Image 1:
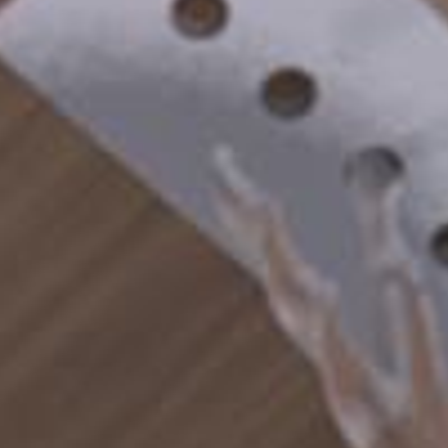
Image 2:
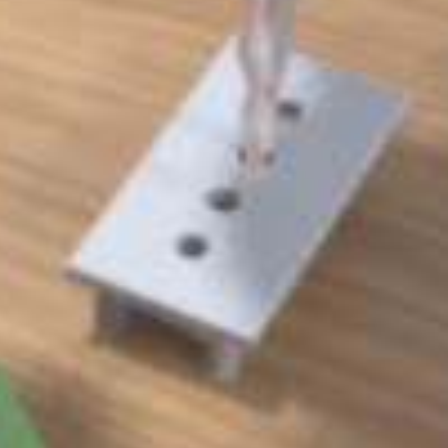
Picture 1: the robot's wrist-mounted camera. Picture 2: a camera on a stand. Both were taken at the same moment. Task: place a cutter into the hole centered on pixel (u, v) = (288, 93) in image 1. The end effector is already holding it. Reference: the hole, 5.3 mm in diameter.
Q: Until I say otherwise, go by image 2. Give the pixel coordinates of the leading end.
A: [254, 180]

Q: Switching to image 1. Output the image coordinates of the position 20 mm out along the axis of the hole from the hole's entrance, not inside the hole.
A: [301, 232]

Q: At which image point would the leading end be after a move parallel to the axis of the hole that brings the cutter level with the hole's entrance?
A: [226, 110]

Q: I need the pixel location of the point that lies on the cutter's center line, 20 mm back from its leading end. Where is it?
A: [316, 314]

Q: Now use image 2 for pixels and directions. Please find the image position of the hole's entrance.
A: [223, 199]

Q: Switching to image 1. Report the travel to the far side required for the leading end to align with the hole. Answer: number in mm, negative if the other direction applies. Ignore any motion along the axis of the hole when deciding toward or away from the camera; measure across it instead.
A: -1.2

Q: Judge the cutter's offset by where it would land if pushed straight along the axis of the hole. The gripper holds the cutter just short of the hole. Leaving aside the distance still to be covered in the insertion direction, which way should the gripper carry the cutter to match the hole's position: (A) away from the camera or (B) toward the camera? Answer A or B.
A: B

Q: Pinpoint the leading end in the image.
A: [227, 168]

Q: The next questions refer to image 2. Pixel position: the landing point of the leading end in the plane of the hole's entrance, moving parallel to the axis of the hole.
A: [246, 222]

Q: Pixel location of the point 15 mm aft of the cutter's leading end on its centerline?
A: [253, 89]

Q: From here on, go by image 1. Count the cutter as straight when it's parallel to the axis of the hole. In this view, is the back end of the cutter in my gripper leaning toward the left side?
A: No

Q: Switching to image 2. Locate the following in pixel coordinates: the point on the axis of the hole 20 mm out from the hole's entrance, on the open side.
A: [240, 103]

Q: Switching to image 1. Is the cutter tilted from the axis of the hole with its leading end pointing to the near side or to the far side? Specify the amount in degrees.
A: Far side, 0.4 degrees

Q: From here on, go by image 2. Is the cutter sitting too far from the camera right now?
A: No

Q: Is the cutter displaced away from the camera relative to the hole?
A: No
